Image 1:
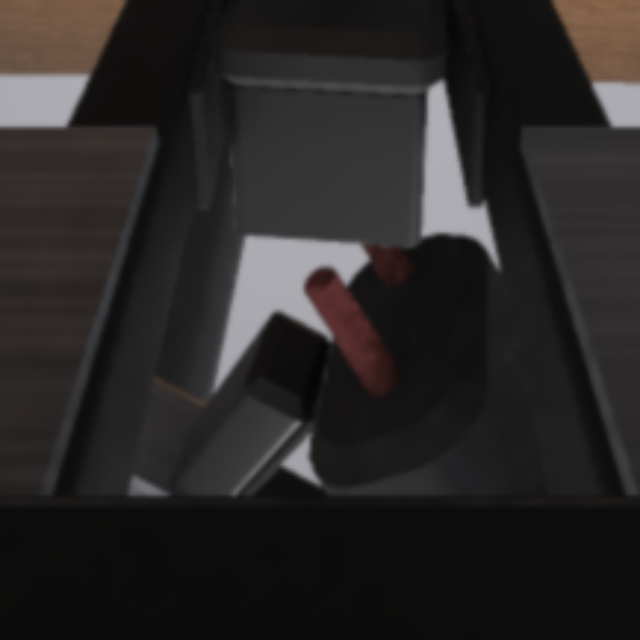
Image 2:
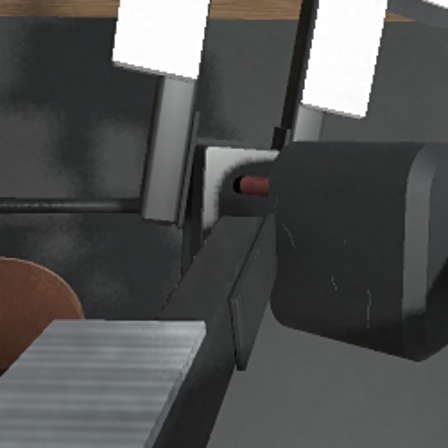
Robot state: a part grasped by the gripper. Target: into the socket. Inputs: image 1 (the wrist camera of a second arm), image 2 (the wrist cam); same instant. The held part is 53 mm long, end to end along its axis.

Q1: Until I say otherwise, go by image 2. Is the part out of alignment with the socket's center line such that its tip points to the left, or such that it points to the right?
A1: left
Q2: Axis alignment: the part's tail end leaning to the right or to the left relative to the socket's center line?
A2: right
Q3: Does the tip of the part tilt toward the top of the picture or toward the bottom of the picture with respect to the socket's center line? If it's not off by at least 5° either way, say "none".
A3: none
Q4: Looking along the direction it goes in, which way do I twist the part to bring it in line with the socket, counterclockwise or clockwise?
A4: Twist it 3° clockwise.
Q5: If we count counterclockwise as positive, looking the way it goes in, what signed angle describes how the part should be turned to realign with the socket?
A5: -3°
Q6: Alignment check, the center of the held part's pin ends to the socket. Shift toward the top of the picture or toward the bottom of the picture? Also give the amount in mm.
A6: down, 1.3 mm
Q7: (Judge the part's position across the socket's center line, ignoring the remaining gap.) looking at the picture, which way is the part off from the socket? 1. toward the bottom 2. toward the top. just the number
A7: 2
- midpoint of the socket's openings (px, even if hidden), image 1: (343, 141)
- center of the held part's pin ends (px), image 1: (330, 226)
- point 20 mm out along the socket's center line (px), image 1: (342, 276)
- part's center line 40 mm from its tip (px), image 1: (478, 462)
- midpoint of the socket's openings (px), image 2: (240, 223)
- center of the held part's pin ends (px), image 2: (245, 225)
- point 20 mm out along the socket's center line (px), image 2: (260, 236)
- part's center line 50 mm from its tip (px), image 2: (435, 251)
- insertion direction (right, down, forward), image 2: [-0.42, -0.15, 0.90]
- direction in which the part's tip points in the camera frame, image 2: [-0.82, -0.09, 0.56]
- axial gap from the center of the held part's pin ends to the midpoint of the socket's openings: 11.6 mm
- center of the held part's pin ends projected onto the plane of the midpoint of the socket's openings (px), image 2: (235, 218)
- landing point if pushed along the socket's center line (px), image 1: (330, 145)
